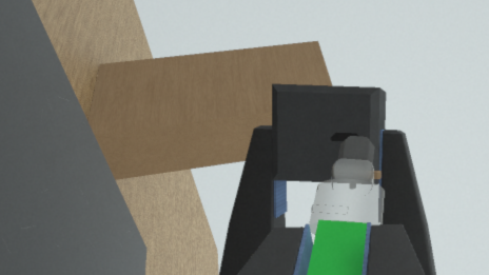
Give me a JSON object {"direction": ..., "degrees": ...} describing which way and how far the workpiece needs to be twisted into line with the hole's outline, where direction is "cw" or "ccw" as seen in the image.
{"direction": "ccw", "degrees": 4}
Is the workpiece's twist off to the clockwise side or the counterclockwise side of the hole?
clockwise
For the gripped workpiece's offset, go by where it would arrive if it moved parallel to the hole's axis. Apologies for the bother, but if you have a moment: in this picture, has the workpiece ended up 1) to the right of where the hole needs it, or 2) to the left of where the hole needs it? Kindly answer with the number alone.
1
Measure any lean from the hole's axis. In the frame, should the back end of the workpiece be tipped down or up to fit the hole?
up
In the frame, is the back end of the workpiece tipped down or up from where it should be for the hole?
down
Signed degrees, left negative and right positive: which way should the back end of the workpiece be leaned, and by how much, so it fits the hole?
-3°
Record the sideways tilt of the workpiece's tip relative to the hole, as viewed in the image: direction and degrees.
Left, 3°
